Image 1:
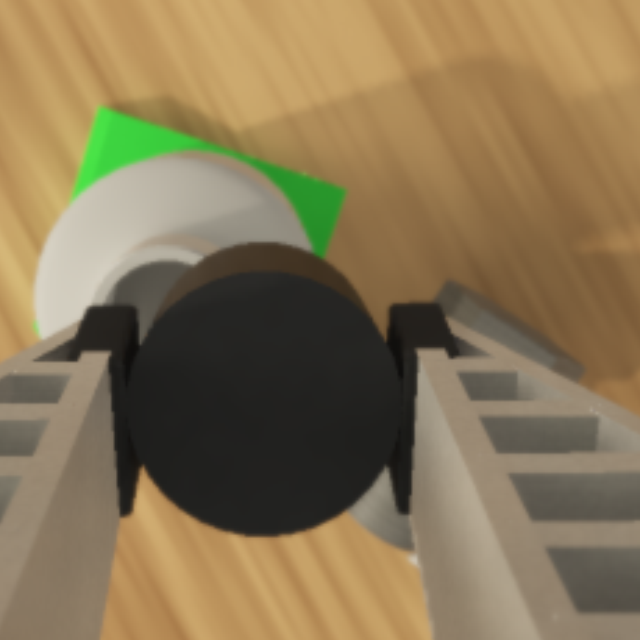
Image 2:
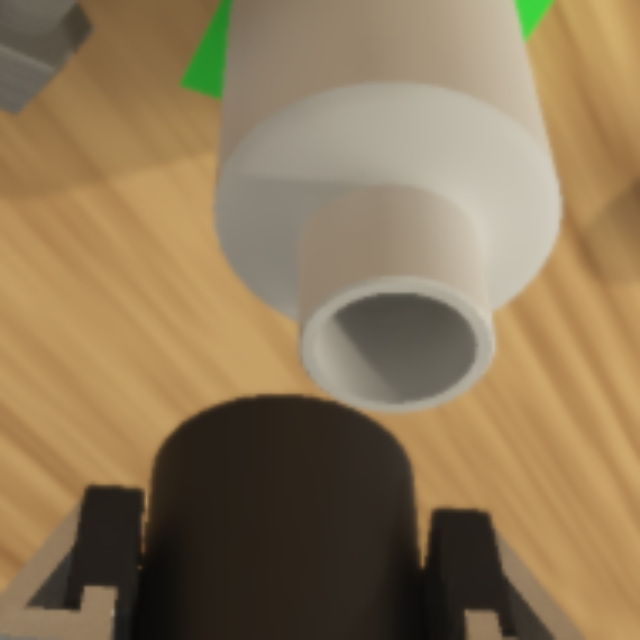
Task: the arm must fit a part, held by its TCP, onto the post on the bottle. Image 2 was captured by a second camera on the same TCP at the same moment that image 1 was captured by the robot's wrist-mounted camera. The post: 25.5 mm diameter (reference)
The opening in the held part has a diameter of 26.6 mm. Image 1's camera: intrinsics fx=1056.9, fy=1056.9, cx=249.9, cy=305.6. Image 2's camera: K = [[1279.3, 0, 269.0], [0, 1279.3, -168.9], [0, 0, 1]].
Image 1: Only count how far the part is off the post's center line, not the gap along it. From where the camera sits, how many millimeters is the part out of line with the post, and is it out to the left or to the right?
14.4 mm, to the right
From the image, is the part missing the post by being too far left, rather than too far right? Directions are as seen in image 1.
No
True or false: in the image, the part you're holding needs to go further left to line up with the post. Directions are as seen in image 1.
True
